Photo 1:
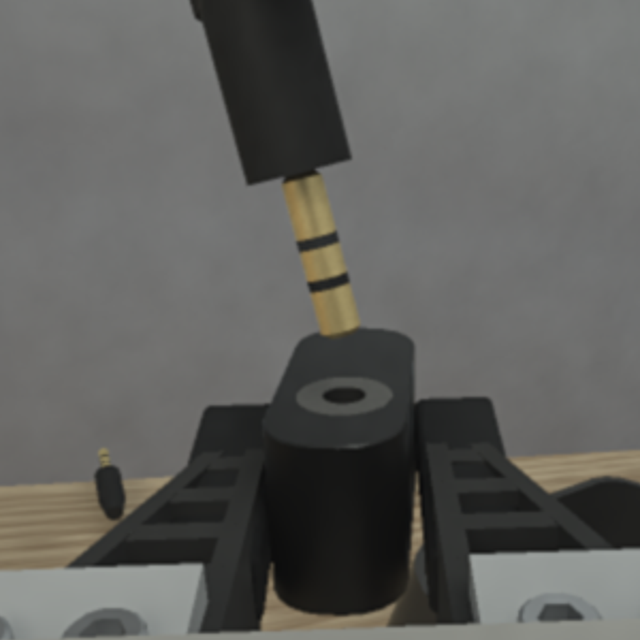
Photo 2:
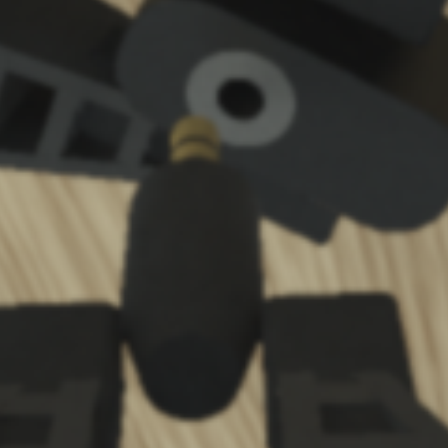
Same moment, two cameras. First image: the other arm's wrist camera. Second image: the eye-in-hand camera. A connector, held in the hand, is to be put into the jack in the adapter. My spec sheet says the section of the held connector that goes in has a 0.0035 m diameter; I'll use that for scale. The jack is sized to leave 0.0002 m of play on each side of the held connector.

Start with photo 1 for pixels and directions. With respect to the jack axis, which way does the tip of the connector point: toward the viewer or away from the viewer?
Toward

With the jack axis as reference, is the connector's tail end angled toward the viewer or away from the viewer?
Away

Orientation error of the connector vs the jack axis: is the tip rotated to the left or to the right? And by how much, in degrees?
Right, 13°

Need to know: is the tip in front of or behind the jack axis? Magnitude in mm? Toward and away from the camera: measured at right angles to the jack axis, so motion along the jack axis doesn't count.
In front, 2.2 mm

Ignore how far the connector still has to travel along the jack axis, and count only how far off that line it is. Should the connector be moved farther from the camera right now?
Yes
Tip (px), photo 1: (342, 334)
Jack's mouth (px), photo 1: (344, 395)
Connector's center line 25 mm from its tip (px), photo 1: (264, 37)
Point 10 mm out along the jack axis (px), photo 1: (340, 288)
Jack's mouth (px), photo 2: (240, 99)
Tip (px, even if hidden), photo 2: (196, 134)
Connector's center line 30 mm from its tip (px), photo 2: (191, 337)
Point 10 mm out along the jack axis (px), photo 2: (213, 169)
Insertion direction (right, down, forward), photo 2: [0.19, -0.57, 0.80]
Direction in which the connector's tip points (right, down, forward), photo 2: [-0.03, -0.45, 0.89]
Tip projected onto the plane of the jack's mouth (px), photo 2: (214, 89)
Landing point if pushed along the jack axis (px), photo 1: (344, 405)
